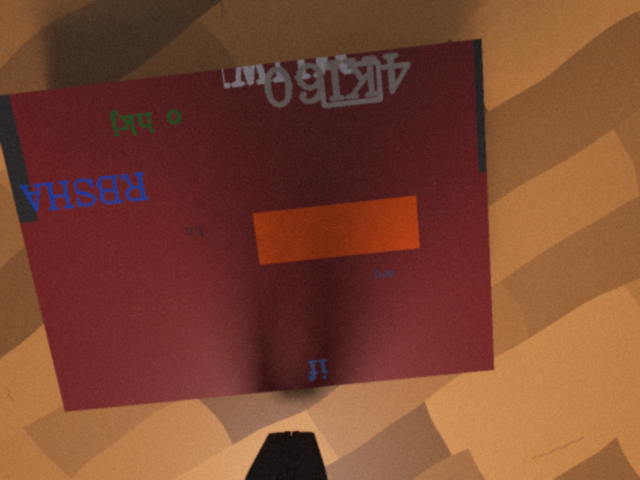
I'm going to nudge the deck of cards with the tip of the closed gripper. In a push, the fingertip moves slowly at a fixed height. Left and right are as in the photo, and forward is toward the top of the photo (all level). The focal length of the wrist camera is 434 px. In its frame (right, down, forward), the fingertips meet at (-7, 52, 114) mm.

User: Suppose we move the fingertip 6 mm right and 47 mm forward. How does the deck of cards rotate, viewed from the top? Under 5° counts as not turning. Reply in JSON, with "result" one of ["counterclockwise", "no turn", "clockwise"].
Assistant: {"result": "counterclockwise"}

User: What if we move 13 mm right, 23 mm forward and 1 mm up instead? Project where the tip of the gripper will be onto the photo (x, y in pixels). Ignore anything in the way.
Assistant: (344, 362)
